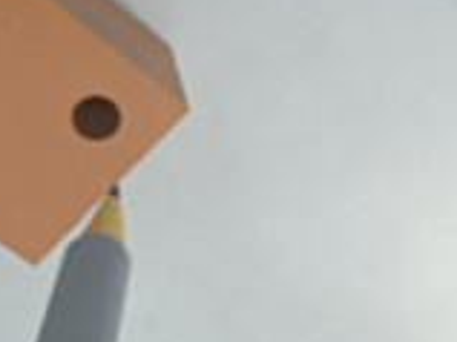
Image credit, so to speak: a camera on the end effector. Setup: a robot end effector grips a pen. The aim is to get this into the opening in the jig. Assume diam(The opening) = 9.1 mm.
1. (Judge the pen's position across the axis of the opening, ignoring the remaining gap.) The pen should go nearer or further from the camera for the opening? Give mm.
Further, 2.2 mm.
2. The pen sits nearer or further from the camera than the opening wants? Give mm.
Nearer, 2.2 mm.
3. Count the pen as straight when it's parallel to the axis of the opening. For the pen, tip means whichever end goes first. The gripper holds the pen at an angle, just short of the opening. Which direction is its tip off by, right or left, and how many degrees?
Right, 8 degrees
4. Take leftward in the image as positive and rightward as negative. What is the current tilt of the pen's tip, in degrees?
-8°
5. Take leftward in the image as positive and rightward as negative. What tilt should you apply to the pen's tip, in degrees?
8°
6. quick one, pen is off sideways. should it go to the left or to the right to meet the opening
to the left
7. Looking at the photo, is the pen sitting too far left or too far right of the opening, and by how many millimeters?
Too far right, 2.7 mm
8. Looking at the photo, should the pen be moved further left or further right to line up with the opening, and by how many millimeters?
Further left, 2.7 mm
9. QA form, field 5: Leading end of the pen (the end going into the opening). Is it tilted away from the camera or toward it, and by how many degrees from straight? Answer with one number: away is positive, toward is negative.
2°
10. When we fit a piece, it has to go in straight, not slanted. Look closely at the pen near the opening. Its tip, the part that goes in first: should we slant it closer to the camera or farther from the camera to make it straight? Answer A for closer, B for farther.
A
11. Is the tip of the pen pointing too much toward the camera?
No
